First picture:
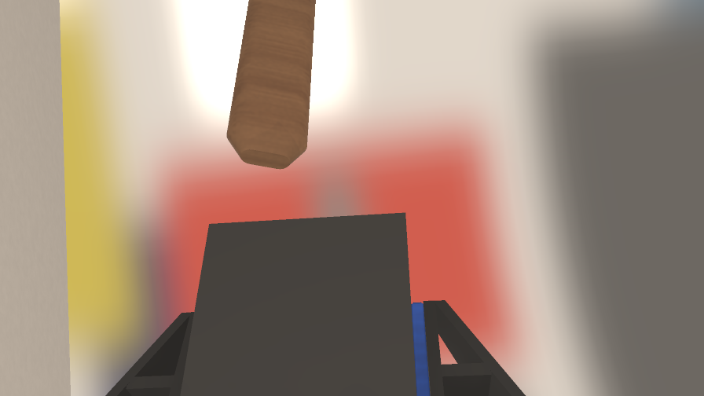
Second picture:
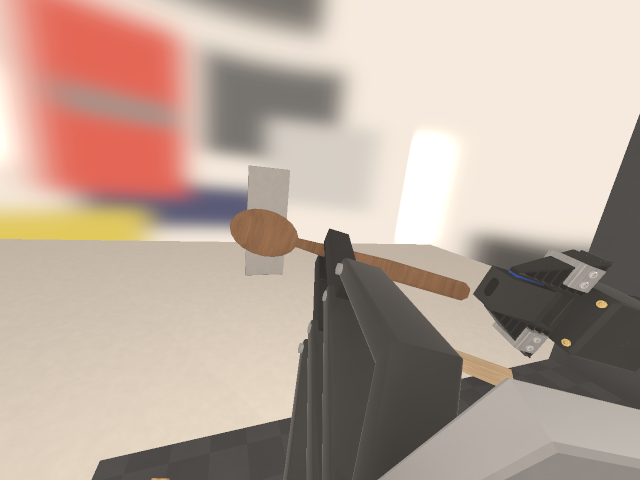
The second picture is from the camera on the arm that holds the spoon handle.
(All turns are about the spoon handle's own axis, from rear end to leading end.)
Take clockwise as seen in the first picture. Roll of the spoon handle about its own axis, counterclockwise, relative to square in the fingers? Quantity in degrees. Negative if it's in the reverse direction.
-29

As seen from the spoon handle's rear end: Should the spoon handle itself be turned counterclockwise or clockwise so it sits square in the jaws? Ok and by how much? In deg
clockwise, 29°

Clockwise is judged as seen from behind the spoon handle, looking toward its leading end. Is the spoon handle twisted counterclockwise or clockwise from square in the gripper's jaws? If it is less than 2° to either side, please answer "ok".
counterclockwise

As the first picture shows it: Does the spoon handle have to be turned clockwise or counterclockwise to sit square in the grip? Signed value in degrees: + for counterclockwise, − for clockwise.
29
